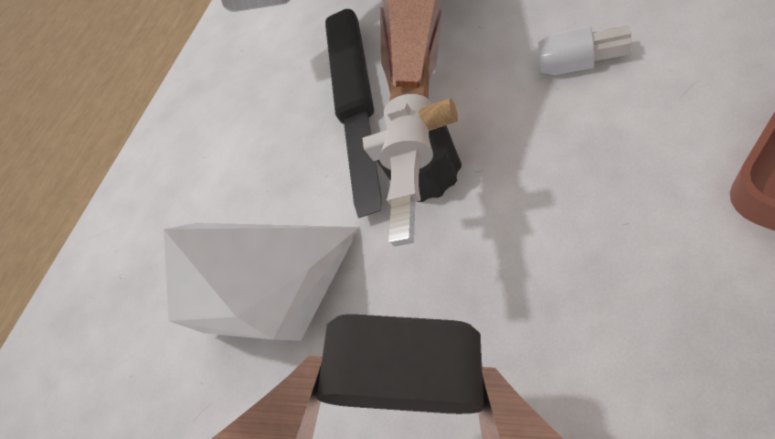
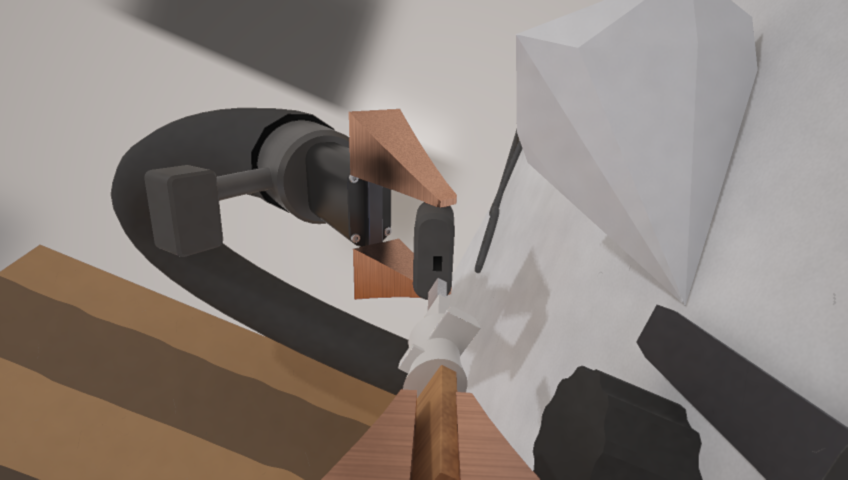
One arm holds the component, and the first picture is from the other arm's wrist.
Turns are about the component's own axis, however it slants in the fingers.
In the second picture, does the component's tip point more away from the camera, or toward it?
away
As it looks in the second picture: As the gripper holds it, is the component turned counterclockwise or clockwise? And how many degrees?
clockwise, 28°
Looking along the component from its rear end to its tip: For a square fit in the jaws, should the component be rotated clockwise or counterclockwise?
counterclockwise
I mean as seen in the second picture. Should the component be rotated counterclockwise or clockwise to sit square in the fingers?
counterclockwise
